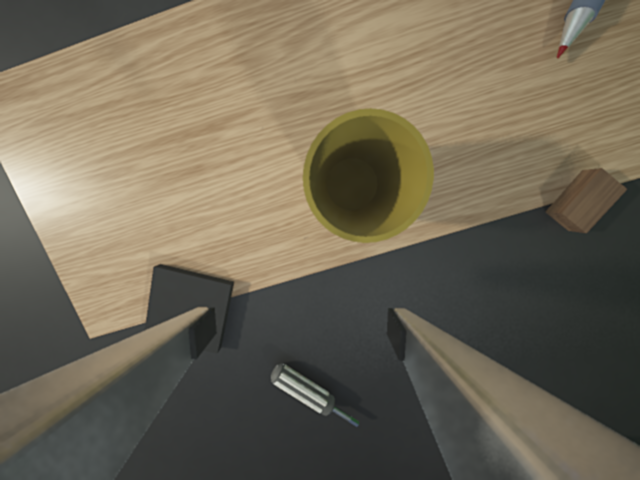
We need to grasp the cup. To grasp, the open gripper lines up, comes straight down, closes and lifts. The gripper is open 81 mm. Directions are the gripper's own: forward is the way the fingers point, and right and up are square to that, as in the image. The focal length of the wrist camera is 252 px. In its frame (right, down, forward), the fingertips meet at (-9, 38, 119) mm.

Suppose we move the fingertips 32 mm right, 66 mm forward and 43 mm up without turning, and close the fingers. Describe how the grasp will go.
It's held firmly, and lifts cleanly.

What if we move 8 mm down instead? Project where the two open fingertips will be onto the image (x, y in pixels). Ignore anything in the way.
(217, 336) and (386, 337)

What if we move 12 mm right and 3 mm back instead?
(238, 323) and (413, 323)

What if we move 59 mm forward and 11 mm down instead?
(251, 293) and (365, 294)

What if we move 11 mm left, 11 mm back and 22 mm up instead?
(175, 284) and (368, 285)

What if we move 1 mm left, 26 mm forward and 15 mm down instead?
(234, 323) and (372, 323)

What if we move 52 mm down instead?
(223, 414) and (382, 416)

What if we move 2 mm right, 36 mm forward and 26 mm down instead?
(245, 330) and (373, 331)

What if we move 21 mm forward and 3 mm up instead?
(231, 296) and (377, 297)
